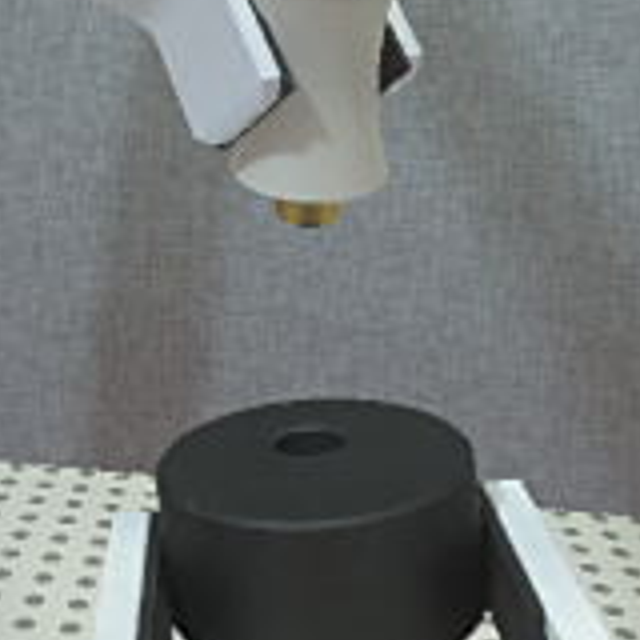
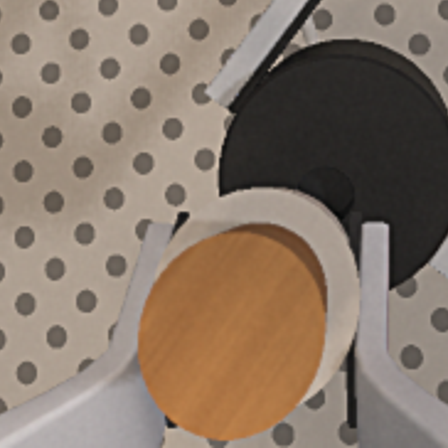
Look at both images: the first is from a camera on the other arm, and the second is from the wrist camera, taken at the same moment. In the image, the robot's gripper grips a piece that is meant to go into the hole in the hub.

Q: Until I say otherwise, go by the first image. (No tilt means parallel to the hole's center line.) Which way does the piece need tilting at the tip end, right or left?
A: Right

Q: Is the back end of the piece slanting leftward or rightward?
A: It slants rightward.

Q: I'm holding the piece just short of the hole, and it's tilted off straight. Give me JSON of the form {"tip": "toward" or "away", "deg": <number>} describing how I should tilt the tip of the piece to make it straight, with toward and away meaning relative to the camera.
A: {"tip": "toward", "deg": 16}

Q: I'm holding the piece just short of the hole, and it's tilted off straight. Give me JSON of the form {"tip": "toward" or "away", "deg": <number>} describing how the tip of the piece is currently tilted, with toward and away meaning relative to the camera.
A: {"tip": "away", "deg": 16}

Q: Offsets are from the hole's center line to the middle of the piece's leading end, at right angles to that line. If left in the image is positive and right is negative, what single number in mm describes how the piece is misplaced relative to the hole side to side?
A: -3 mm

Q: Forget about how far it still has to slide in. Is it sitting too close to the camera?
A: No
